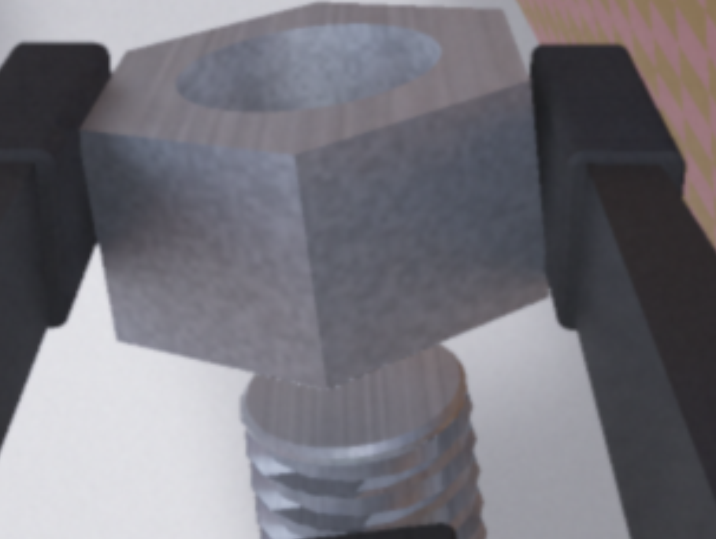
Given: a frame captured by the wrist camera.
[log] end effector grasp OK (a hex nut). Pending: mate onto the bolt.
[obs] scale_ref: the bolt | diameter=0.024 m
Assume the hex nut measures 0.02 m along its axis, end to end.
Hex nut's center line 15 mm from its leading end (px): (315, 118)
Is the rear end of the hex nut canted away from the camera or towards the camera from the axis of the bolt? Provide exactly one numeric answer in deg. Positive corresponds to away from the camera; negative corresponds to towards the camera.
0
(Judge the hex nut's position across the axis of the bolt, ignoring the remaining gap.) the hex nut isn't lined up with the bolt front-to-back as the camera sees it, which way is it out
forward, toward the camera
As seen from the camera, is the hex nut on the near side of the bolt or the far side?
near
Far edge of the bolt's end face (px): (345, 328)
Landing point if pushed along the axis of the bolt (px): (352, 394)
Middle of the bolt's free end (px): (352, 382)
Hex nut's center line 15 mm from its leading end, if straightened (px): (315, 118)
